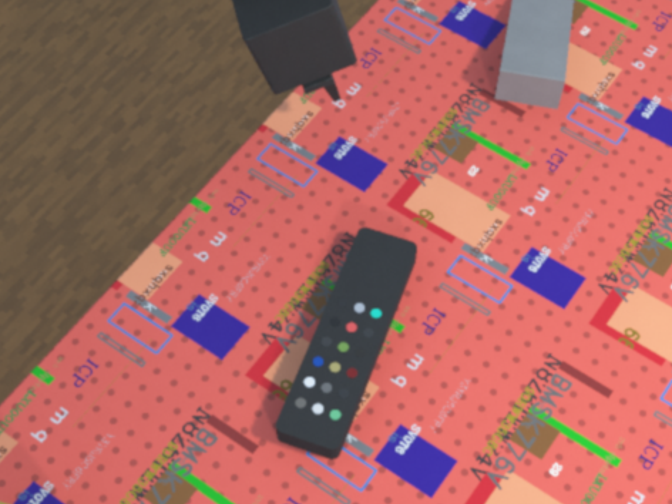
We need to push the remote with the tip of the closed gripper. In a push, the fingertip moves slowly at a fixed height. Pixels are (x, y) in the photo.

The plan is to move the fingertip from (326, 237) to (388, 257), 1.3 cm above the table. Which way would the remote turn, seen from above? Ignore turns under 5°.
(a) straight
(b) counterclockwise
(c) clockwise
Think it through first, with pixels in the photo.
In the photo, it goes mostly right.
The center of mass is at (349, 338).
The push's line passes above the center of mass.
Pushing right, above the center of mass, turns it clockwise.
Answer: c
